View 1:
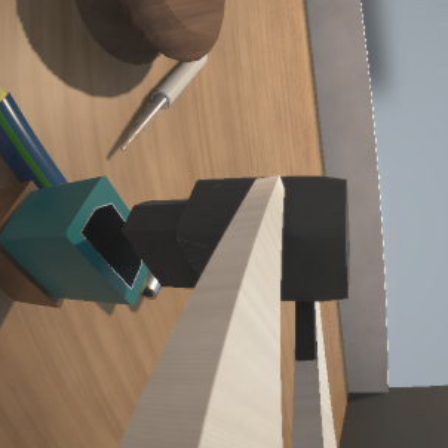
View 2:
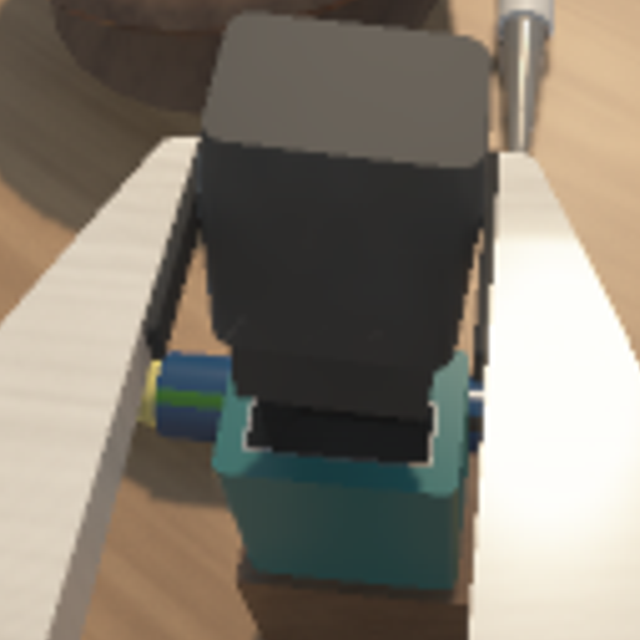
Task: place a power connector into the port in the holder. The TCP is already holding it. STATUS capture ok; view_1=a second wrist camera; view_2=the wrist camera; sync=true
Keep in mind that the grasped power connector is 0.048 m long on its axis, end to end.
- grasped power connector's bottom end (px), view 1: (150, 241)
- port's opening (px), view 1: (117, 243)
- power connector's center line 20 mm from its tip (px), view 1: (224, 241)
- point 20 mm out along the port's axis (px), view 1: (177, 240)
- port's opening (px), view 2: (342, 411)
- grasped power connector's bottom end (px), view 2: (336, 365)
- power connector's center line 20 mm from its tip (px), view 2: (341, 268)
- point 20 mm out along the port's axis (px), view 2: (329, 329)
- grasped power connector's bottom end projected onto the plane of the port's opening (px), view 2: (343, 410)
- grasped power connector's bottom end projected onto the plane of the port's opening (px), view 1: (117, 242)

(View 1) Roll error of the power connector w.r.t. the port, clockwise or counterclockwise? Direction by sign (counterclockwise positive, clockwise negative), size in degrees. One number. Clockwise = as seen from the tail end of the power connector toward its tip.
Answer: 1

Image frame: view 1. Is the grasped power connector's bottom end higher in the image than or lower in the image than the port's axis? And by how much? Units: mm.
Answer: higher, 0.1 mm

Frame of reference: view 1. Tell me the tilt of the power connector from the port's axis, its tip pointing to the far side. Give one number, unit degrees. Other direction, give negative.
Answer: -5

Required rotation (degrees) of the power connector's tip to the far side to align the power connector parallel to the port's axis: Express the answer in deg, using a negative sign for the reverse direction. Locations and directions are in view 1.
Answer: 5
